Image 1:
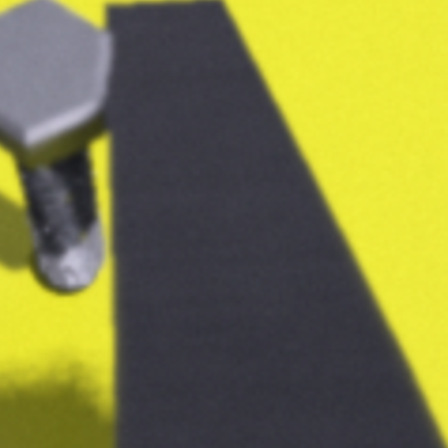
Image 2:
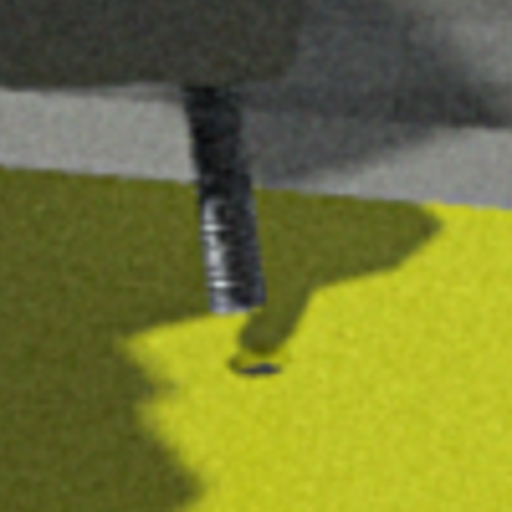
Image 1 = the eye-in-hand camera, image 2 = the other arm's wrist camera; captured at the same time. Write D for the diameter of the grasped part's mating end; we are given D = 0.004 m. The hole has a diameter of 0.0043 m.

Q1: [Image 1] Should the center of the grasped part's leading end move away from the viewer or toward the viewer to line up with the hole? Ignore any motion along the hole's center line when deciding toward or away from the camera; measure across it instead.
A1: Away

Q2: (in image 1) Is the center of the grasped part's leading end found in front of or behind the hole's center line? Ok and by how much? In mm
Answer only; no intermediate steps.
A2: 1 mm in front

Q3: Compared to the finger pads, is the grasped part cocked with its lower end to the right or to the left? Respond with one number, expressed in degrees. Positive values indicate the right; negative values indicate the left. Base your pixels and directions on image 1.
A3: 0.0

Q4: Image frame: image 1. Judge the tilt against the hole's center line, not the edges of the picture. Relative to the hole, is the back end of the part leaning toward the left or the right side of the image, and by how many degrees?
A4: Toward the left side, 9.0 degrees
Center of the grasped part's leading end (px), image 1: (72, 255)
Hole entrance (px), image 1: (64, 261)
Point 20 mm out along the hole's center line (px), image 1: (104, 148)
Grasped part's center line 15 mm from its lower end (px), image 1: (54, 165)
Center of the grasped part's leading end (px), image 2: (238, 305)
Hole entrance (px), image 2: (259, 360)
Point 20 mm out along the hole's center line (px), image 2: (232, 96)
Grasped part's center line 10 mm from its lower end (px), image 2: (220, 165)
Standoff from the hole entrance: 5 mm
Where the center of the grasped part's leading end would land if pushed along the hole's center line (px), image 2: (245, 363)
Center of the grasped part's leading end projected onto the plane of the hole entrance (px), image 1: (64, 277)

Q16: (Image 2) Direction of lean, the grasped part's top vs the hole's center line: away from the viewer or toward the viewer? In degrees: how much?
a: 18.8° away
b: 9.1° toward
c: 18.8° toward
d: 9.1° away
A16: d

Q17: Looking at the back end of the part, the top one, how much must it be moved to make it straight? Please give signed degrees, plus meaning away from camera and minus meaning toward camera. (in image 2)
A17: -9.1°
